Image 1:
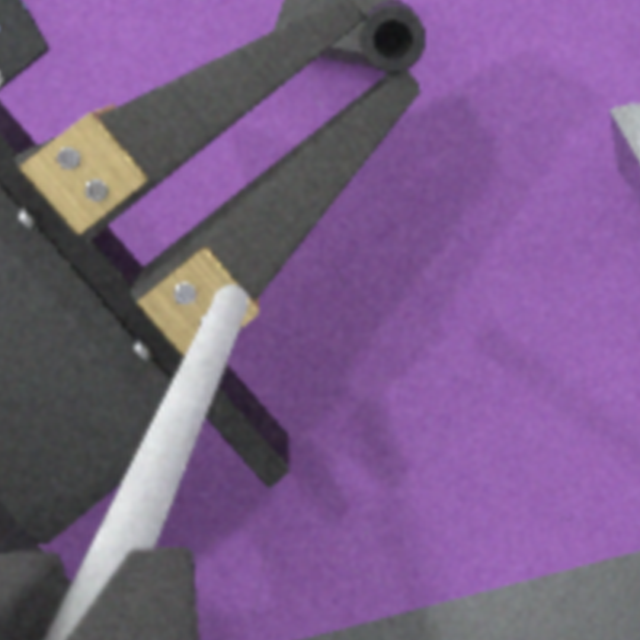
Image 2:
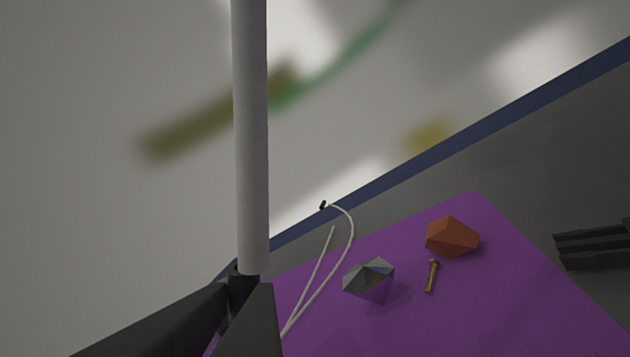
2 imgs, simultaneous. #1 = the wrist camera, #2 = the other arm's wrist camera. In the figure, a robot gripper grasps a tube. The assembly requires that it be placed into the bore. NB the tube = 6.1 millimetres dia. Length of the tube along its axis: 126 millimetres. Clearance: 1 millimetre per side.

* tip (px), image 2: [253, 267]
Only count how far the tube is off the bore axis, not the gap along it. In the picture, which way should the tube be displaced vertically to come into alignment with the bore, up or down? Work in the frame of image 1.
Up
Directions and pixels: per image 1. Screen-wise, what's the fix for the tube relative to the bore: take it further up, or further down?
Take it further up on the screen.
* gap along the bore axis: 26.1 mm
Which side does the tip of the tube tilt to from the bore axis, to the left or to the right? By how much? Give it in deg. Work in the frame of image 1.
0 degrees
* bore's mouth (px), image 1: [393, 39]
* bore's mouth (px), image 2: [243, 266]
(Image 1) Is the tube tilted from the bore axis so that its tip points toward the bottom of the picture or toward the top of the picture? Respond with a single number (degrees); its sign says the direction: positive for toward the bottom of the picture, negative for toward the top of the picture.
0
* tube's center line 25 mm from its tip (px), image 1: [207, 355]
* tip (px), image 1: [231, 301]
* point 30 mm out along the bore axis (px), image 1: [394, 54]
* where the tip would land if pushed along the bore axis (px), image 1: [250, 258]
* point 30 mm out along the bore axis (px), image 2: [242, 196]
